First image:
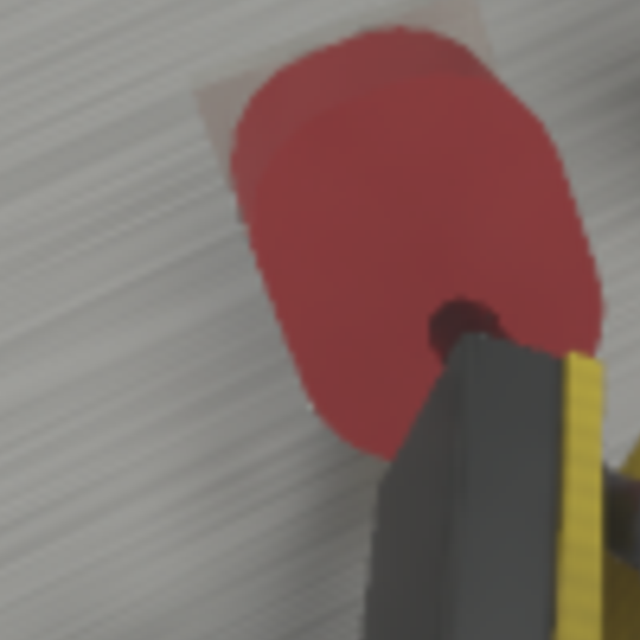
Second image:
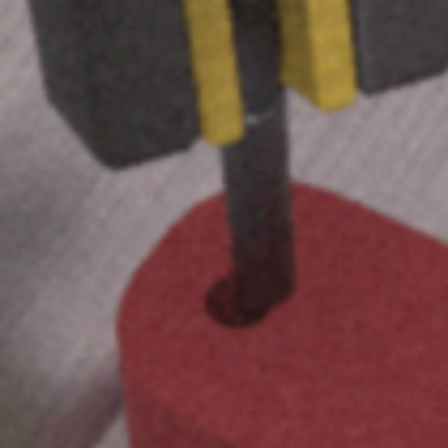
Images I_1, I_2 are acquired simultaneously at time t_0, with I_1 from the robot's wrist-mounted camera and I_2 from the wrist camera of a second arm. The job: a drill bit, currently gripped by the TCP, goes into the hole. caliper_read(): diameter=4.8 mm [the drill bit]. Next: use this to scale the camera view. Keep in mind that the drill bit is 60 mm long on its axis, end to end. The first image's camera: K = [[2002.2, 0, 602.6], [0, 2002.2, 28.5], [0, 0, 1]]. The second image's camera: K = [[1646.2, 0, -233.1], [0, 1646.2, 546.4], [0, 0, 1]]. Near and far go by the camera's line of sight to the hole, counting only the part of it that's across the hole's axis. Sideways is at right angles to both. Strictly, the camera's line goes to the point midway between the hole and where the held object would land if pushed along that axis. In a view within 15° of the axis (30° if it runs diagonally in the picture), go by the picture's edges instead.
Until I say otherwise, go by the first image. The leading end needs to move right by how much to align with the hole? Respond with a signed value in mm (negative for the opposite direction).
0.3
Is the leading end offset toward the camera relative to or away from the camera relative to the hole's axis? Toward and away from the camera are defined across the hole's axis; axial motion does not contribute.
Toward
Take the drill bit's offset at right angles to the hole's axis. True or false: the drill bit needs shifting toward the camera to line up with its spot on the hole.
False
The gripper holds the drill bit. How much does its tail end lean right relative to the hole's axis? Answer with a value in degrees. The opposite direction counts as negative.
5
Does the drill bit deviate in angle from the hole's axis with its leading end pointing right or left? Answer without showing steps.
Left
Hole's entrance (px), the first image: (466,335)
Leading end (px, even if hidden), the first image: (456,327)
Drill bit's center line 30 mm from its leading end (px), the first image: (585,467)
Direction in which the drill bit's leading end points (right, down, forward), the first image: [-0.33, -0.15, 0.93]
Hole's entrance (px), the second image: (238,300)
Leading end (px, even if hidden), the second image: (265,286)
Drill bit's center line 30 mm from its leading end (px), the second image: (247,61)
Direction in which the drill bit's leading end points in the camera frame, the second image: [0.31, 0.34, 0.89]
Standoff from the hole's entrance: 2.8 mm
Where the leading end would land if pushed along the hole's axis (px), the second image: (264,305)
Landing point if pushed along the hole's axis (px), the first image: (449,315)
